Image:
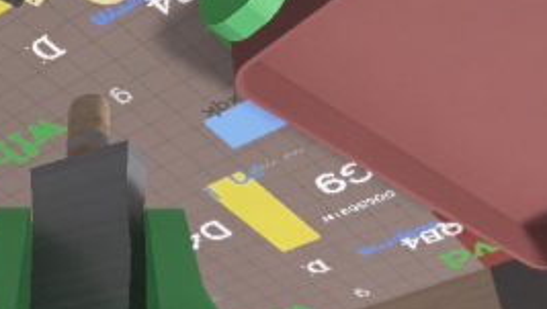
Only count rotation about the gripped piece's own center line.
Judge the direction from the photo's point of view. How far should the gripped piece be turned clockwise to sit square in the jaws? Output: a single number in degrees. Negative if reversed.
30
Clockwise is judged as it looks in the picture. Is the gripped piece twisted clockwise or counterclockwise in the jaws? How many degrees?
30 degrees counterclockwise
